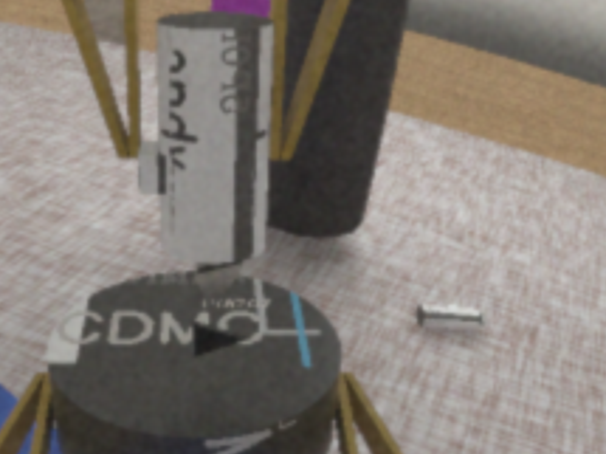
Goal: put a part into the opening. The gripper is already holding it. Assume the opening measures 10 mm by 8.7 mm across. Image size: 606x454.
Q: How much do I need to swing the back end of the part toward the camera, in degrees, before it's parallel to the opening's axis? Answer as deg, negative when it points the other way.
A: 0
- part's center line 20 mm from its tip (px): (213, 173)
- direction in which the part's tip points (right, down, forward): [0.00, 0.83, 0.56]
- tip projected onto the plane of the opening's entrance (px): (211, 345)
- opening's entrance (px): (212, 338)
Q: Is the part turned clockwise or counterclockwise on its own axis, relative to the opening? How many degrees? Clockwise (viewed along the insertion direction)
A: 2° clockwise
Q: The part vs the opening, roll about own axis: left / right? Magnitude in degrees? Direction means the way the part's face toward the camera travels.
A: 2° left
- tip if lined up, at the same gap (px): (212, 285)
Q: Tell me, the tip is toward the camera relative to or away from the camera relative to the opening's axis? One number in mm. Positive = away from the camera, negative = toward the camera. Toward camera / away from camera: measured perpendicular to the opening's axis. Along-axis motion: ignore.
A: -2
